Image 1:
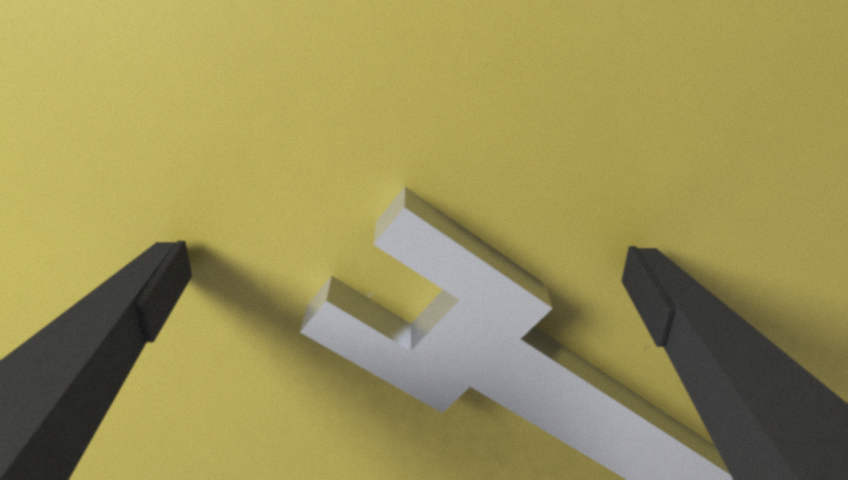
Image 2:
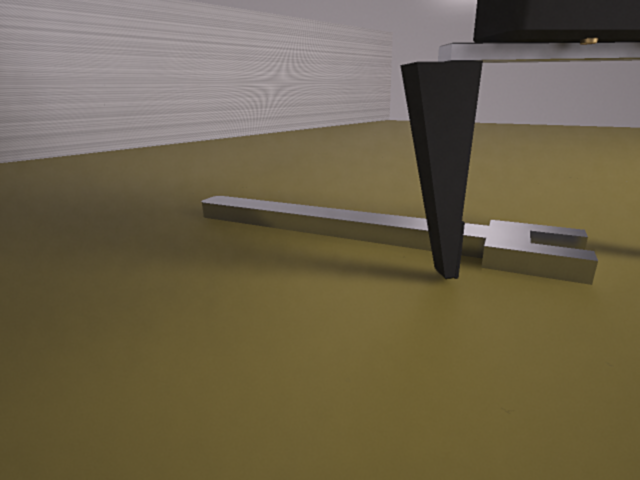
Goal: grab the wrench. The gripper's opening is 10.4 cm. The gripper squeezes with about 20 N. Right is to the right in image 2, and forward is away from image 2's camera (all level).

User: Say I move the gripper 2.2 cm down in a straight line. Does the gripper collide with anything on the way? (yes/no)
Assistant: yes
